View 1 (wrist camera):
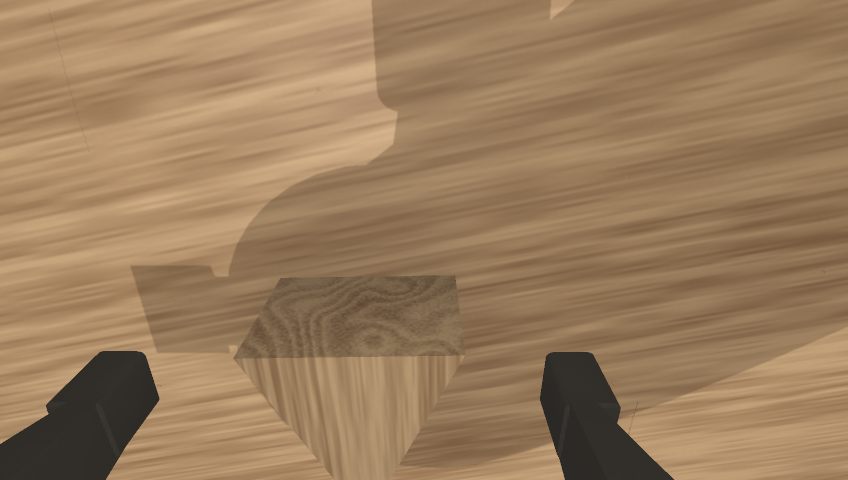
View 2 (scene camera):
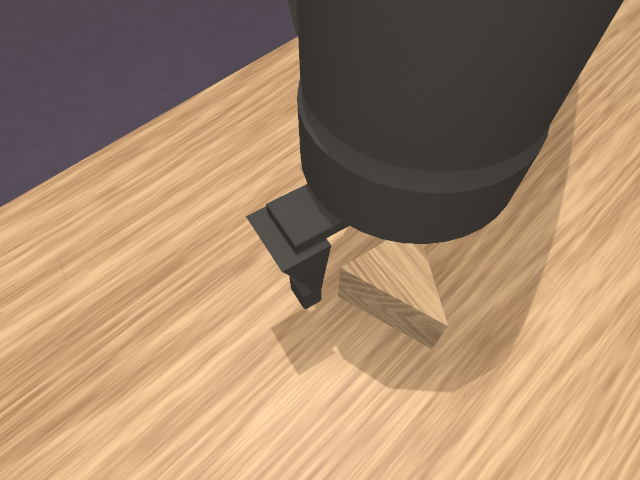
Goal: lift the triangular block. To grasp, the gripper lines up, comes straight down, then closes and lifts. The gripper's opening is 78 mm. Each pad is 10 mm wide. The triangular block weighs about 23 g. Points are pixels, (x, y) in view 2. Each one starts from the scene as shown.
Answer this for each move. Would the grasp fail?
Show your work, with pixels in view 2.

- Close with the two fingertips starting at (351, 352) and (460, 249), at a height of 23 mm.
Way in: clear.
The fingers overlap it by 10 mm from their tips.
Width at the pads: 26 mm
Once gripped, the pads press on it about 25° from head-on.
Weight: about 23 g
Center of mass: (395, 285), 10 mm horizontally from the middle of where it's gripped
The pads can hold that.
Answer: No.

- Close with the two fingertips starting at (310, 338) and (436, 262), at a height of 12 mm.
Way in: clear.
The fingers overlap it by 21 mm from their tips.
Width at the pads: 38 mm
Once gripped, the pads press on it about 25° from head-on.
Weight: about 23 g
Center of mass: (395, 285), 0 mm horizontally from the middle of where it's gripped
The pads can hold that.
Answer: No.

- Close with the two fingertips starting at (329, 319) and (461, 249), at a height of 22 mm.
Way in: clear.
The fingers overlap it by 11 mm from their tips.
Width at the pads: 34 mm
Once gripped, the pads press on it about 25° from head-on.
Weight: about 23 g
Center of mass: (395, 285), 1 mm horizontally from the middle of where it's gripped
The pads can hold that.
Answer: No.

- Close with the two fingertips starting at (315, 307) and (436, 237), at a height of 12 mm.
Way in: clear.
The fingers overlap it by 21 mm from their tips.
Width at the pads: 46 mm
Once gripped, the pads press on it head-on.
Weight: about 23 g
Center of mass: (395, 285), 15 mm horizontally from the middle of where it's gripped
The pads can hold that.
Answer: No.

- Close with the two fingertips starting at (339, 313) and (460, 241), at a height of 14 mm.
Way in: clear.
The fingers overlap it by 19 mm from their tips.
Width at the pads: 38 mm
Once gripped, the pads press on it about 25° from head-on.
Weight: about 23 g
Center of mass: (395, 285), 3 mm horizontally from the middle of where it's gripped
The pads can hold that.
Answer: No.

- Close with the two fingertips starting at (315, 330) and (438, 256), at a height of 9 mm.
Way in: clear.
The fingers overlap it by 23 mm from their tips.
Width at the pads: 40 mm
Once gripped, the pads press on it about 25° from head-on.
Weight: about 23 g
Center of mass: (395, 285), 3 mm horizontally from the middle of where it's gripped
The pads can hold that.
Answer: No.
